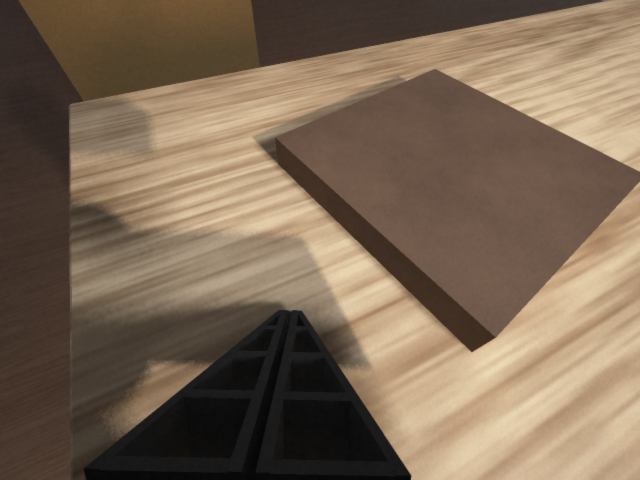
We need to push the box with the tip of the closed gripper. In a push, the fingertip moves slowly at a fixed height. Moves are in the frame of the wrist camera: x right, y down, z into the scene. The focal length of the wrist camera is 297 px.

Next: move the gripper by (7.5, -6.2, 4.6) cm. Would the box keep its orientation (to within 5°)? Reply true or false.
true
